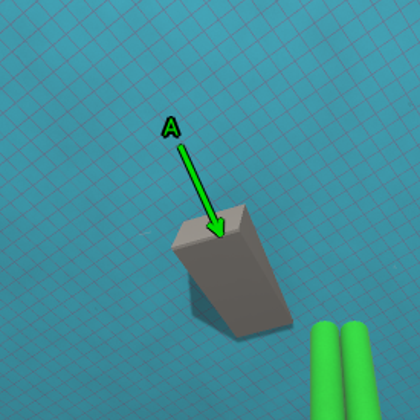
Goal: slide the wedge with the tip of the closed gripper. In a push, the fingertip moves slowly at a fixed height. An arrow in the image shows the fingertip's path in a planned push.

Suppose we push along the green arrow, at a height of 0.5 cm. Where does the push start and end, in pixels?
From [180, 146] to [220, 234]

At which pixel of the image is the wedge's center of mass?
[231, 266]

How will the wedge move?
It slides along with almost no turn.
